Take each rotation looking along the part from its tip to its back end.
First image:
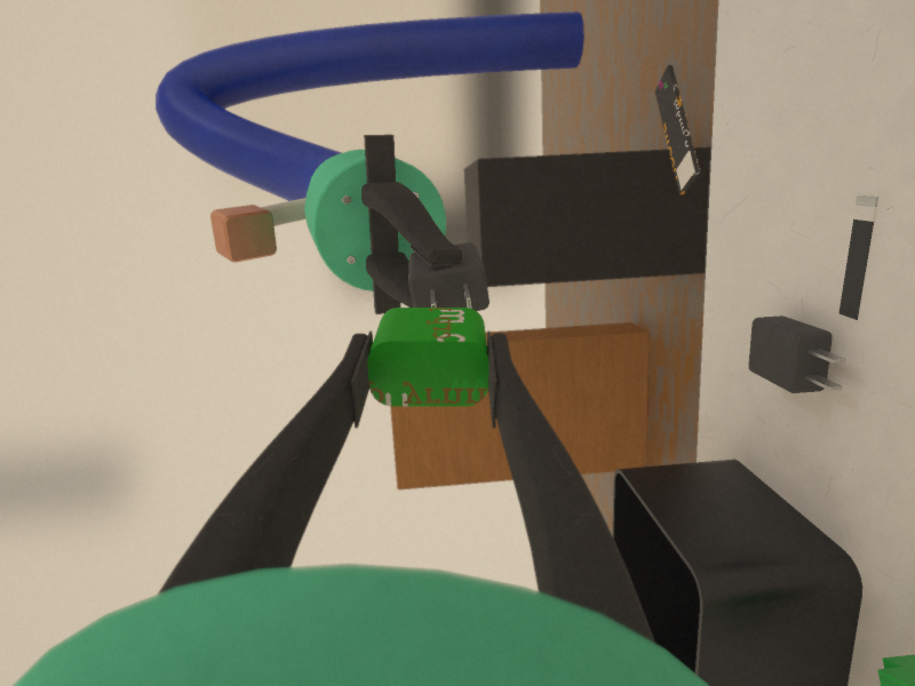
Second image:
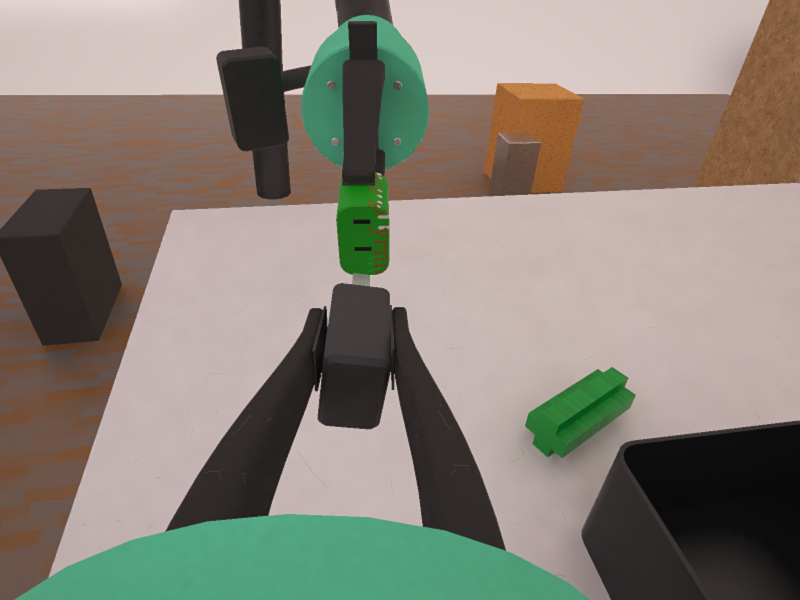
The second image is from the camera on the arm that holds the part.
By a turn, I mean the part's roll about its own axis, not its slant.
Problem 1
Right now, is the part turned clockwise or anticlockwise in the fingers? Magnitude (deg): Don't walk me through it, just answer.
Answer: 9° anticlockwise
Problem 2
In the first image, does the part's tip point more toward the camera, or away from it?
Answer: Toward
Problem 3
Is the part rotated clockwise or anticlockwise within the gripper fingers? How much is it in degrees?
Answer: 9° anticlockwise
